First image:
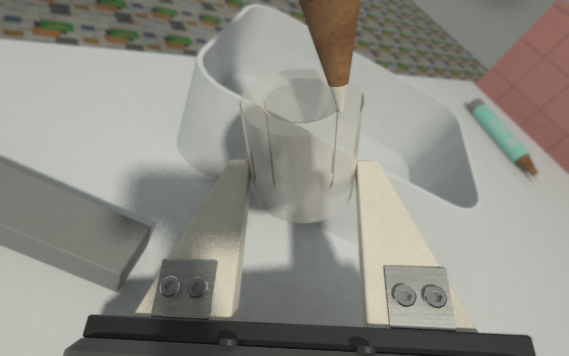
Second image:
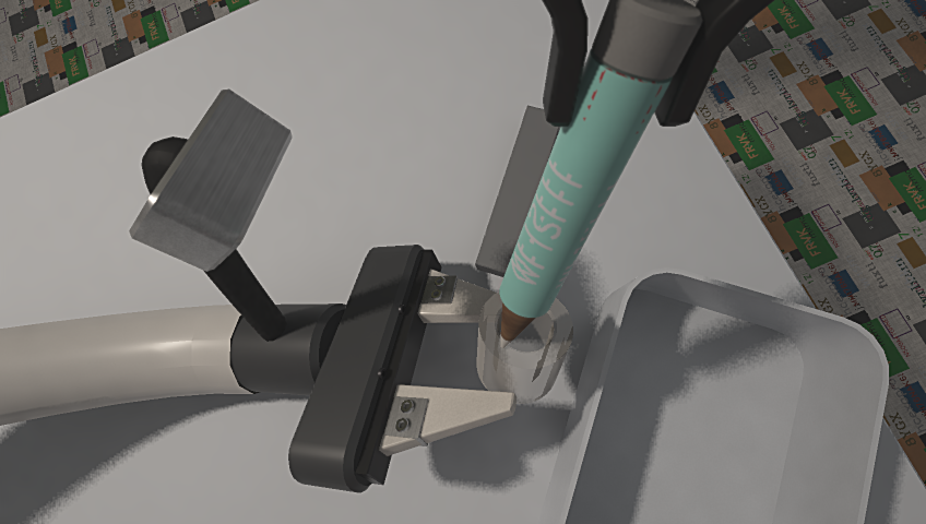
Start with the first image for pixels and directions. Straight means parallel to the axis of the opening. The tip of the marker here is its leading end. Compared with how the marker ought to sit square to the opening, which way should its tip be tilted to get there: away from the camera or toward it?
Away from the camera

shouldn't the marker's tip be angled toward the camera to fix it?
no

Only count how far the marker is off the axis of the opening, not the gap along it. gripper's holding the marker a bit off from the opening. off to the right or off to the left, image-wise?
to the right

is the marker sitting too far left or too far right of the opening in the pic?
too far right

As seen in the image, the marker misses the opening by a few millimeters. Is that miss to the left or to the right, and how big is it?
To the right, 12 mm

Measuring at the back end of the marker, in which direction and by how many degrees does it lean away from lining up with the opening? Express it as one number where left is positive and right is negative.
+8°

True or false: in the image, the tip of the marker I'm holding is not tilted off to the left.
True

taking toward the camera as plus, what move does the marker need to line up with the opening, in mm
-8 mm
